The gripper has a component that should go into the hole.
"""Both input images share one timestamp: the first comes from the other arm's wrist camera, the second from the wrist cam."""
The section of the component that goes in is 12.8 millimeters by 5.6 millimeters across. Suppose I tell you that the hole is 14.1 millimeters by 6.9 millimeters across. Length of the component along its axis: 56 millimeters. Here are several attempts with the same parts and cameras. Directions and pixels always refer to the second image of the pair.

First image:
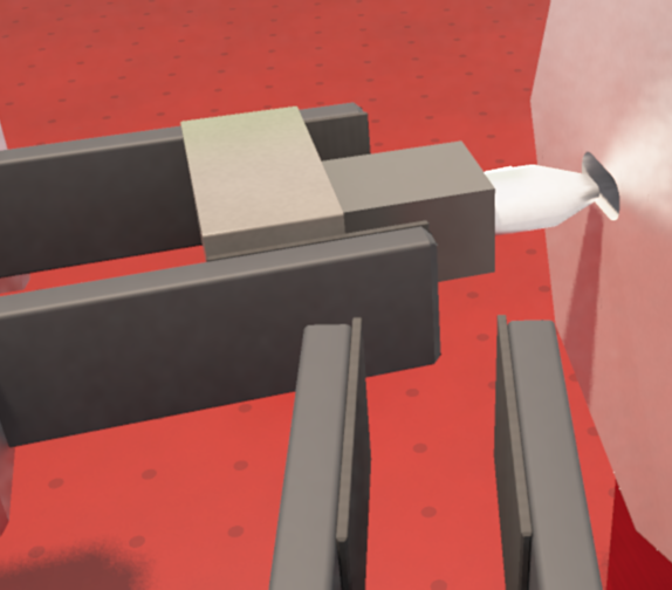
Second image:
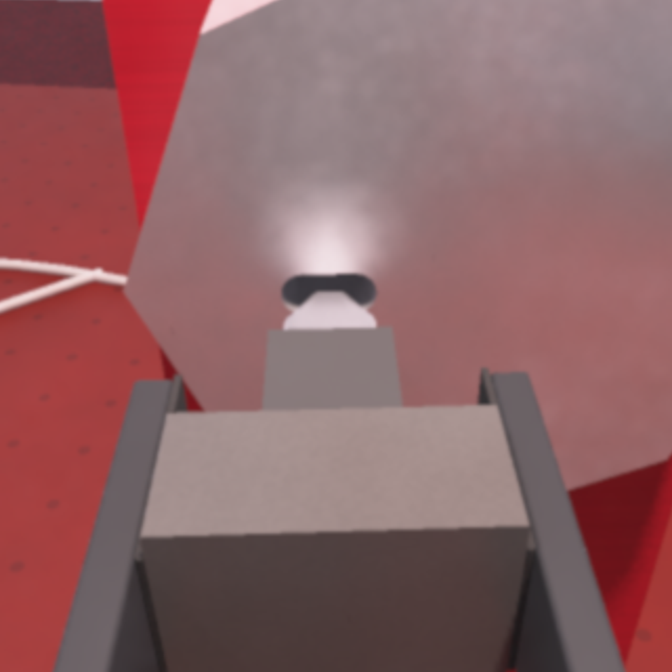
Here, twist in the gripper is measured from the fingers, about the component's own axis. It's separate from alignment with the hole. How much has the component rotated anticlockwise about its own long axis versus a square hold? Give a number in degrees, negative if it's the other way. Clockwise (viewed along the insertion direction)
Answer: 0

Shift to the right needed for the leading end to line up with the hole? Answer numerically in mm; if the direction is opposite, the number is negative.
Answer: 0.0

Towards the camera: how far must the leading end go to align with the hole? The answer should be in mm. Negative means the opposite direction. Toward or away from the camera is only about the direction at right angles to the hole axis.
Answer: 0.0

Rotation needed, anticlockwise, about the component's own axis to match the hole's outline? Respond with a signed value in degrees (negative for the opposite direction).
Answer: 0
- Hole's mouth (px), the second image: (329, 293)
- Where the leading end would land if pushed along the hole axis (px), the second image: (329, 294)
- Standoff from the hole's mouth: 1.3 mm

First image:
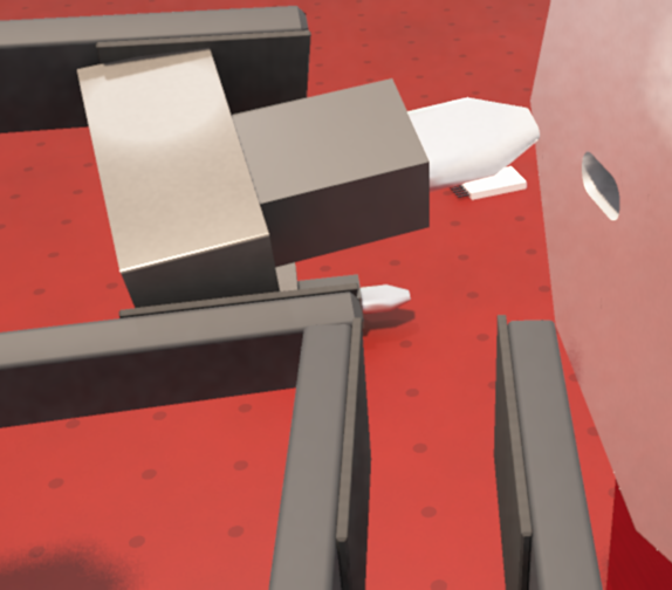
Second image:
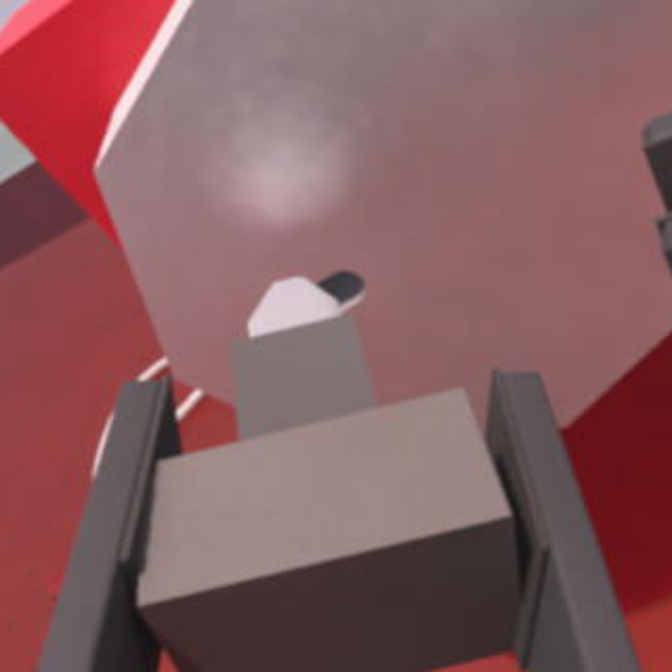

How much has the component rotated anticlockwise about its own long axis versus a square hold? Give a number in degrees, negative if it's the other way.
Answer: 10

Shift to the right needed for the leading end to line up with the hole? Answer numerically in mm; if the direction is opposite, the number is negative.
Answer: 5.3

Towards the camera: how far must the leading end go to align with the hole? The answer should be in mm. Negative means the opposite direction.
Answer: -10.5

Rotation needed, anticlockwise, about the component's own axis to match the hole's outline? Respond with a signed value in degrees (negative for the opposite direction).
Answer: 21
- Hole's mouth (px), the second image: (325, 299)
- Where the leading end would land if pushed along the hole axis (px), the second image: (287, 246)
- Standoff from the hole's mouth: 11.1 mm
